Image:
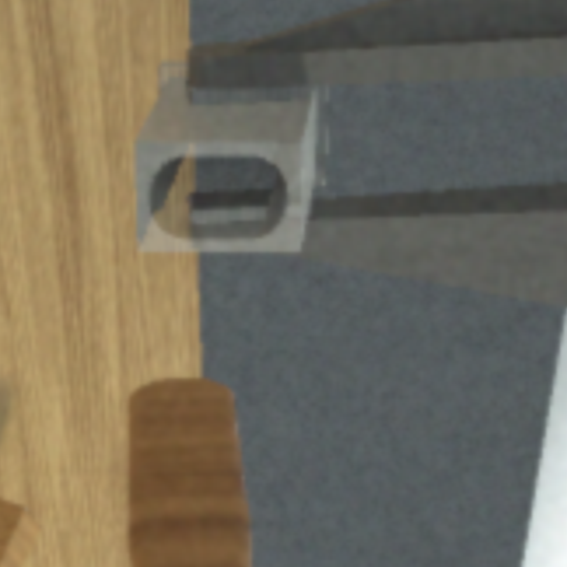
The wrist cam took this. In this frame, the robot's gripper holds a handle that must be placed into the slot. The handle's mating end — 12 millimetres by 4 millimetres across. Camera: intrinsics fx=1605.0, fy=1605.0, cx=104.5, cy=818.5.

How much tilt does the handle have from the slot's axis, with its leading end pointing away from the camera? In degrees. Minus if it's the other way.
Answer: 3.2

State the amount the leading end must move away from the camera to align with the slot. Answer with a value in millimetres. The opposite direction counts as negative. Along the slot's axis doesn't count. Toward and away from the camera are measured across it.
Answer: -7.1

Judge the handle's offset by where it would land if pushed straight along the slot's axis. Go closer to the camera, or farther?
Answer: Closer.

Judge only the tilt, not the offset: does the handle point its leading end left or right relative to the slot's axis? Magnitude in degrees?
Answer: 7.9° left

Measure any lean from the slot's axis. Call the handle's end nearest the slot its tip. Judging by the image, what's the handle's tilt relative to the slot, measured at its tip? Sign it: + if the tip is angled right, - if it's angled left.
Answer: -7.9°

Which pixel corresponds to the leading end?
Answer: (180, 388)

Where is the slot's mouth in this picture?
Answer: (217, 198)

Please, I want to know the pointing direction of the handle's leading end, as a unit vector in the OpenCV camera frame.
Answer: [0.01, -0.60, 0.80]

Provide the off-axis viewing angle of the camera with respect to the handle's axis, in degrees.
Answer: 21.9

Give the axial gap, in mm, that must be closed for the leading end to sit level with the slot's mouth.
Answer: 46.5 mm

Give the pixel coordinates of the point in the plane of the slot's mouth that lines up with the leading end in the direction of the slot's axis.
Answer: (221, 255)

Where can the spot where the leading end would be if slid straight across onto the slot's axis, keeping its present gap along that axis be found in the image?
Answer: (174, 322)

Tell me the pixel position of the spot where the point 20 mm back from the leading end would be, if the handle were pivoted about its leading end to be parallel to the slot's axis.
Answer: (156, 462)
